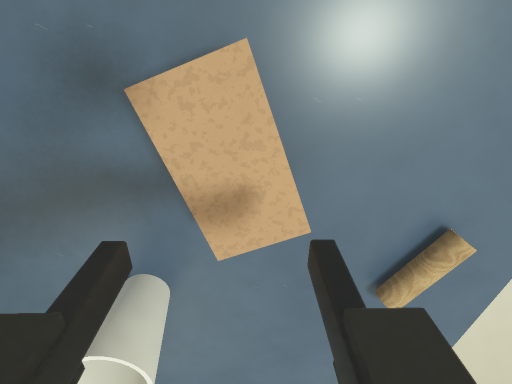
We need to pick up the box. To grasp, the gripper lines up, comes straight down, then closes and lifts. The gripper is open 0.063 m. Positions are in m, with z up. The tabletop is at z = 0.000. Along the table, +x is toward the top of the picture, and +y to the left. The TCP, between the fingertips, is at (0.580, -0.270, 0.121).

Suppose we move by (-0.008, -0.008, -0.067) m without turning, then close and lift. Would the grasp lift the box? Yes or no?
No
